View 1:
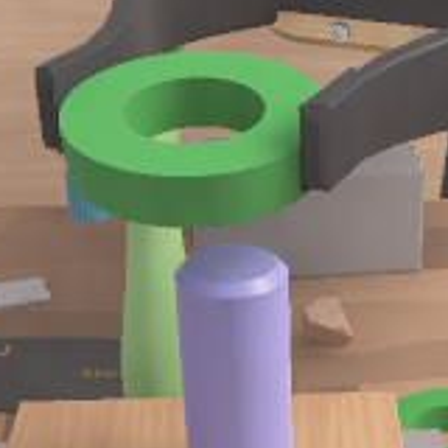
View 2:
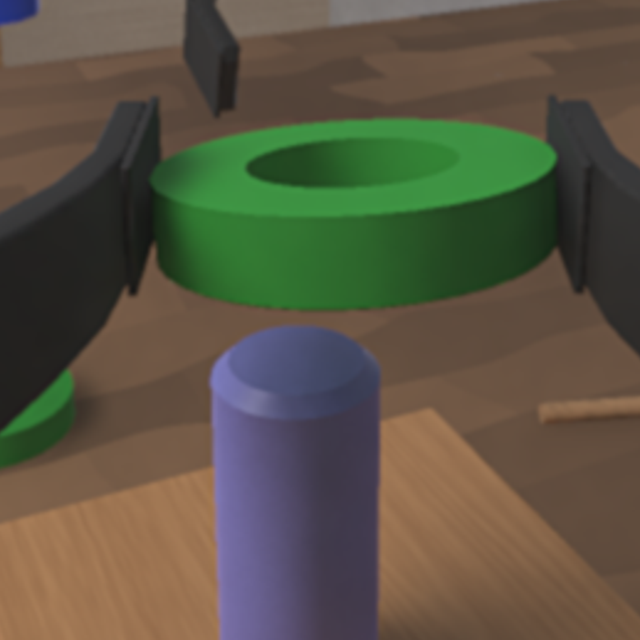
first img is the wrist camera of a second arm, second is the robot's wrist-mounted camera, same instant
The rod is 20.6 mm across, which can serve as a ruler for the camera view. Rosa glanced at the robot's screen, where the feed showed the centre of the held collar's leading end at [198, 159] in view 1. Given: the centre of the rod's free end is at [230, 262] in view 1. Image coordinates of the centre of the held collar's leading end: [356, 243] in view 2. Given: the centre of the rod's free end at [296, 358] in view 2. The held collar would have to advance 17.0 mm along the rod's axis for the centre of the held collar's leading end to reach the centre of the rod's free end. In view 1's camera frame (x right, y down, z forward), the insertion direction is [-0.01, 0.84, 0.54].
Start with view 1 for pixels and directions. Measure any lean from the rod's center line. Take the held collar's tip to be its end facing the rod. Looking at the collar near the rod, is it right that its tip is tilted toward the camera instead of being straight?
No

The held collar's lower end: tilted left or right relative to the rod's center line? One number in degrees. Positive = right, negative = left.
1

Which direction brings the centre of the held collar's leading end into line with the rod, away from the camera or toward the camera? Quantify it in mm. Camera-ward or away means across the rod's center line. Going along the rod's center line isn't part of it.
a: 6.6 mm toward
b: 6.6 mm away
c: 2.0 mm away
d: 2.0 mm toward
a

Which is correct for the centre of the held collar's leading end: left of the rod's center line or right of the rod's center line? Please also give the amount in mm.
left, 4.7 mm

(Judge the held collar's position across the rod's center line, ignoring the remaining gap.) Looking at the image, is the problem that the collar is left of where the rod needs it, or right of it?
It's left of it.
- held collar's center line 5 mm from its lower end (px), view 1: [196, 134]
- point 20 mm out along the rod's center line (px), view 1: [225, 155]
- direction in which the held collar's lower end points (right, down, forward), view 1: [-0.01, 0.75, 0.66]
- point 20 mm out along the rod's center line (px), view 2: [294, 206]
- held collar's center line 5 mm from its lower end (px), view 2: [354, 200]
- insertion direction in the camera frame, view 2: [0.00, 0.96, 0.29]
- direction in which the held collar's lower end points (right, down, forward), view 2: [0.05, 0.99, 0.16]
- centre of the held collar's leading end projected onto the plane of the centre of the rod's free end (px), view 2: [356, 373]
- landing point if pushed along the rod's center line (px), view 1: [203, 248]

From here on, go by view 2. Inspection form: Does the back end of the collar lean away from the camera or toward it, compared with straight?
The back end leans 8° away from the camera.

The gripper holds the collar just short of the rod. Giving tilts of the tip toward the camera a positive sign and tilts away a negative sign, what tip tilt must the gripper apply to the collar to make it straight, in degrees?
-8°
